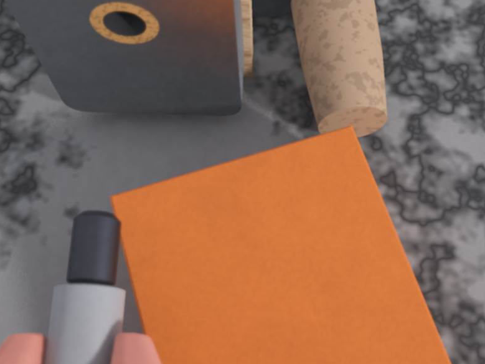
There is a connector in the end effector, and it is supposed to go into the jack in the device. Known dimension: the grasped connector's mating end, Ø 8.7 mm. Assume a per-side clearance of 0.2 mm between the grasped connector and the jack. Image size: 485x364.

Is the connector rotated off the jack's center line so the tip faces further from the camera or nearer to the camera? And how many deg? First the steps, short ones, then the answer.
Tip at (98, 214)
20 mm back along its center line: (86, 323)
If it were straight, that would be at (83, 321)
The difference has a component of 1.7 px further from the camera
At about 0.99 px/mm, that's 1.7 / 0.99 = 1.7 mm
Its rear end leans asin(1.7 / 20) = 5° that way, so its tip points nearer to the camera
Answer: 5 deg nearer
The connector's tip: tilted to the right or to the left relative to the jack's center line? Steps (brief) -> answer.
Tip at (98, 214)
20 mm back along its center line: (86, 323)
If it were straight, that would be at (83, 321)
The difference has a component of 3.2 px to the right
At about 5.82 px/mm, that's 3.2 / 5.82 = 0.5 mm
Its rear end leans asin(0.5 / 20) = 1° that way, so its tip points to the left
Answer: left
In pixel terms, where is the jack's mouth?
(124, 23)
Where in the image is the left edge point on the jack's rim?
(102, 19)
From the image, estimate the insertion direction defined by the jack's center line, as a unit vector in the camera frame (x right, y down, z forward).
[0.03, -0.92, 0.39]
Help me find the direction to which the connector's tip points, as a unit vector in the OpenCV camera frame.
[0.03, -0.95, 0.30]
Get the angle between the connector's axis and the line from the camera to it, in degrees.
76
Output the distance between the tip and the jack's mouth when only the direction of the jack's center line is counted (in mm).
42.7
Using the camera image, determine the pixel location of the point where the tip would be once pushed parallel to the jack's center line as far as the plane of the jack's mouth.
(124, 24)
